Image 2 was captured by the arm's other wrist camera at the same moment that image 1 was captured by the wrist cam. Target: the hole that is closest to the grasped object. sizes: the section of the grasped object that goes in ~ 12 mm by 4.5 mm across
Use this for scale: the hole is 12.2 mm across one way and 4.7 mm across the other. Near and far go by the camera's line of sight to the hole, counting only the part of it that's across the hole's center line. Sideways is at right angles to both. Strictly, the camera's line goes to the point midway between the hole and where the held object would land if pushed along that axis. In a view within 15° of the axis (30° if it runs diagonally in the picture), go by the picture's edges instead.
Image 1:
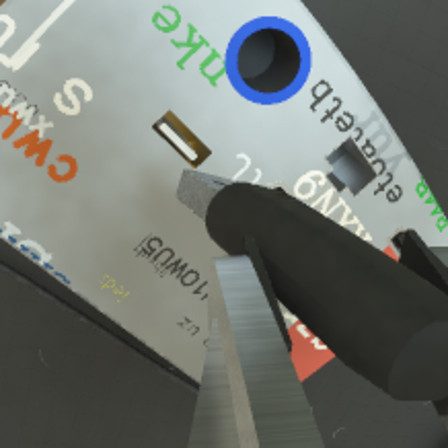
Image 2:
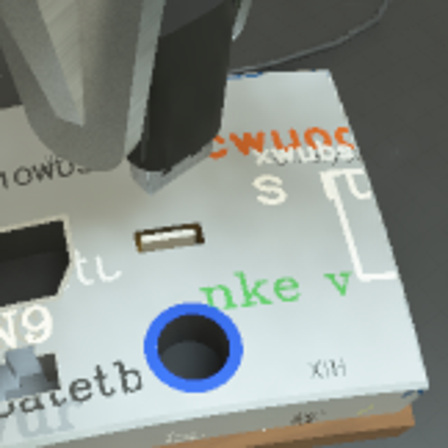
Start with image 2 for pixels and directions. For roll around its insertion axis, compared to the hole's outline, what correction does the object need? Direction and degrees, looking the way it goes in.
Clockwise 28°
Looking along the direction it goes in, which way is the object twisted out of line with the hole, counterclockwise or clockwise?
It's twisted 28° counterclockwise out of line.
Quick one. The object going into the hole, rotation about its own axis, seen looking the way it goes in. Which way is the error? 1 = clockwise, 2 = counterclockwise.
2
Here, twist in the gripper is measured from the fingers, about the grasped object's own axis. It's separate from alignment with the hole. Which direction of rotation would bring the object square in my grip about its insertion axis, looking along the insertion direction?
Counterclockwise
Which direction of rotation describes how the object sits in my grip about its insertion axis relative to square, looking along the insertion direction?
Clockwise
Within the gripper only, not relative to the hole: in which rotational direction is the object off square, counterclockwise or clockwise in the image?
Clockwise
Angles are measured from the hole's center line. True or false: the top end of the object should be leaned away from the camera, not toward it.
True
